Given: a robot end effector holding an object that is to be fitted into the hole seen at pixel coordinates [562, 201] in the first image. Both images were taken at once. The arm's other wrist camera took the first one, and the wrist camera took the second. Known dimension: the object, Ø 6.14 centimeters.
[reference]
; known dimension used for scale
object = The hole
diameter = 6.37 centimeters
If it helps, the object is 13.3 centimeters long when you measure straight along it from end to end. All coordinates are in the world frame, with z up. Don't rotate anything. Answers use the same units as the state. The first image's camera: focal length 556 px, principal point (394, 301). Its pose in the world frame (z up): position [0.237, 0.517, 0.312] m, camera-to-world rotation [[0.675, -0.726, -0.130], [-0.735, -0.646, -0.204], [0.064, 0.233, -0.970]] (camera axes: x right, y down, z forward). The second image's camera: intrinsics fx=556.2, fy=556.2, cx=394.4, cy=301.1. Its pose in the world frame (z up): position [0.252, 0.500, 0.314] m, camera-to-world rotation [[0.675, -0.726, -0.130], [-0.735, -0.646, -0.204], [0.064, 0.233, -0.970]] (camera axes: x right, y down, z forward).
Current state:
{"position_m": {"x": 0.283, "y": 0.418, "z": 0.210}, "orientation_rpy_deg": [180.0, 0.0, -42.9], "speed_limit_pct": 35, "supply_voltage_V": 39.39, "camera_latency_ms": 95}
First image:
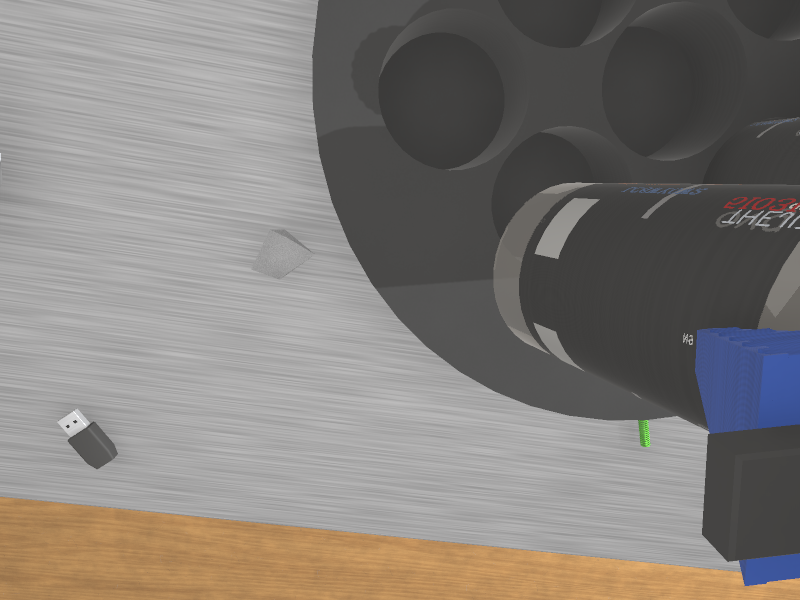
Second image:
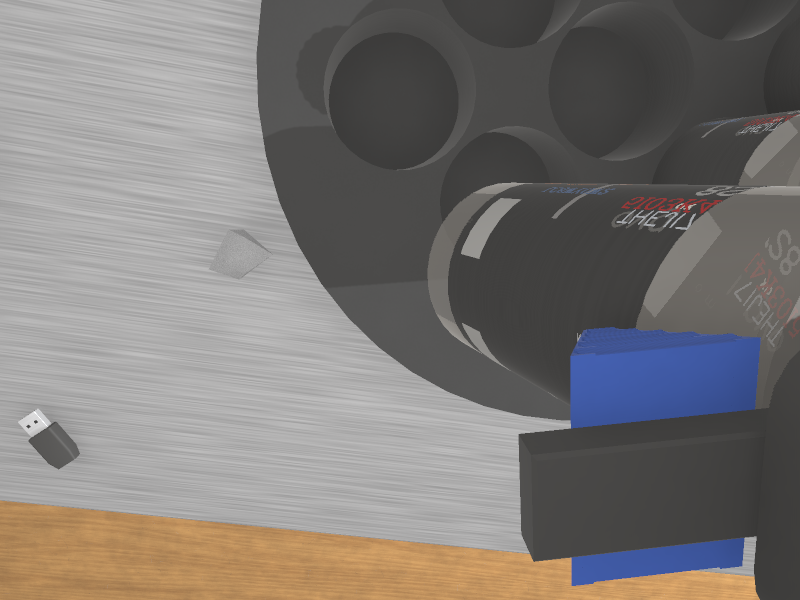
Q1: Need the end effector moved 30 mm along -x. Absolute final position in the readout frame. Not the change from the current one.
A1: {"x": 0.253, "y": 0.418, "z": 0.210}
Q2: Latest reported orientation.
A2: [180.0, 0.0, -42.9]
